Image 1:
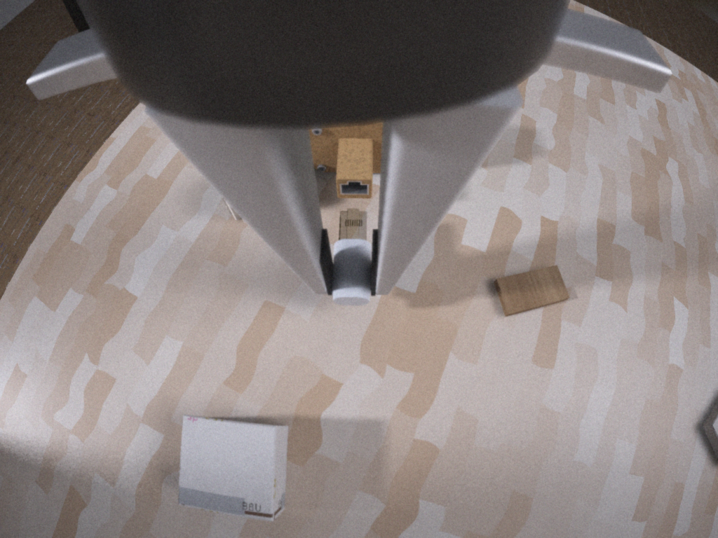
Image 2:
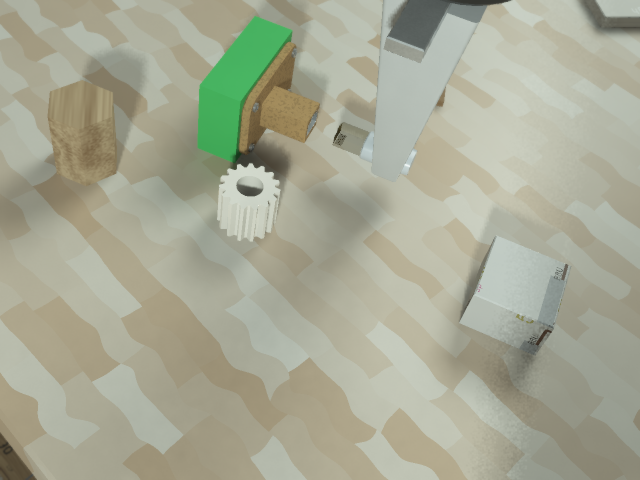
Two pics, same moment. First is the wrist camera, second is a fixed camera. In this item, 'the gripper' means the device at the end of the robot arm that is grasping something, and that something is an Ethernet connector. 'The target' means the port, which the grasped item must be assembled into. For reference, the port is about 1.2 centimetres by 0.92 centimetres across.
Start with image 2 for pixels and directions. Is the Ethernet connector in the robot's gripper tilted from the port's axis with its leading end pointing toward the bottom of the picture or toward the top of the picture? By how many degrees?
0.0 deg
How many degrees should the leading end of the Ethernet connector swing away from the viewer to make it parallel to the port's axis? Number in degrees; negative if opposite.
0.0
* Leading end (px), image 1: [353, 214]
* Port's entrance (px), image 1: [354, 189]
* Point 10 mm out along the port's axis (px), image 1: [353, 207]
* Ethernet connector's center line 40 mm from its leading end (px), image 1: [351, 301]
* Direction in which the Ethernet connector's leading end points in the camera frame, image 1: [0.02, -0.92, 0.40]
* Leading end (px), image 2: [337, 133]
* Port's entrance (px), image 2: [312, 123]
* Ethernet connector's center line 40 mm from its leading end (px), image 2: [411, 162]
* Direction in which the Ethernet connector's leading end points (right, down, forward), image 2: [-0.91, -0.38, 0.14]
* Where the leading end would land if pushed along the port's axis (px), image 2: [312, 123]
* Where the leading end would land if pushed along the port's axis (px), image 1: [354, 189]
